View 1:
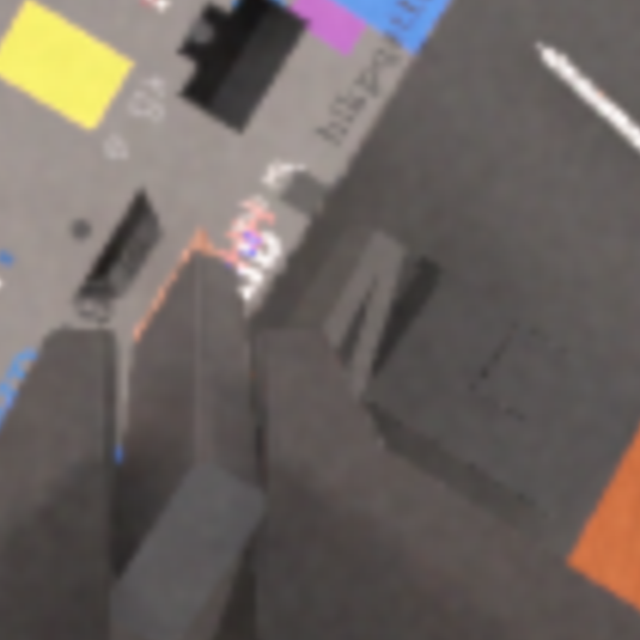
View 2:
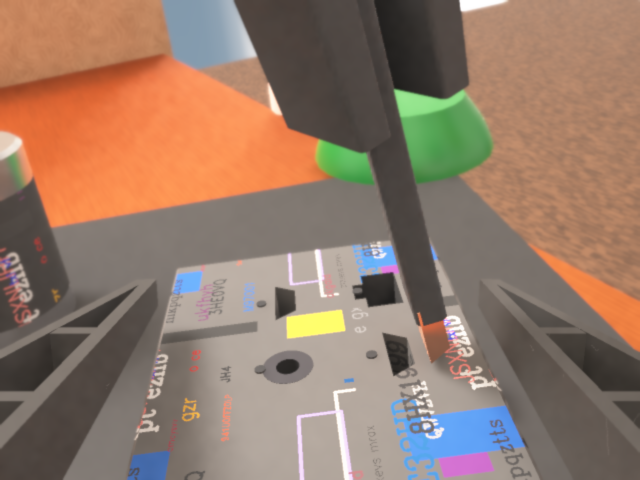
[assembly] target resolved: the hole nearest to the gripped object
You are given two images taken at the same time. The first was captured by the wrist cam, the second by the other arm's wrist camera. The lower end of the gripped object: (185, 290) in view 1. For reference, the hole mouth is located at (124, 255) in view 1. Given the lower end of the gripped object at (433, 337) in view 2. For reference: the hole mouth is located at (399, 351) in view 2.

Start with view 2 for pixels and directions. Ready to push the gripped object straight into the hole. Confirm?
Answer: Not yet. Tilt the gripped object's back end 9° right and 8° farther from the camera, pivoting on its leading end. Shift the gripped object 6.2 mm left and 1.2 mm closer to the camera. Then slide it straight in.
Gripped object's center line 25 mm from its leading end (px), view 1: (185, 365)
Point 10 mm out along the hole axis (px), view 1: (144, 280)
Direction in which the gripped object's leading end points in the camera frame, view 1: [0.00, -0.32, 0.95]
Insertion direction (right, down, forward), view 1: [-0.21, -0.32, 0.93]
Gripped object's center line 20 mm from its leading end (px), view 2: (411, 249)
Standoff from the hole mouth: 2.0 mm
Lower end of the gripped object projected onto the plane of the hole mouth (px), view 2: (434, 346)
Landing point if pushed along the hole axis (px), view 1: (181, 285)
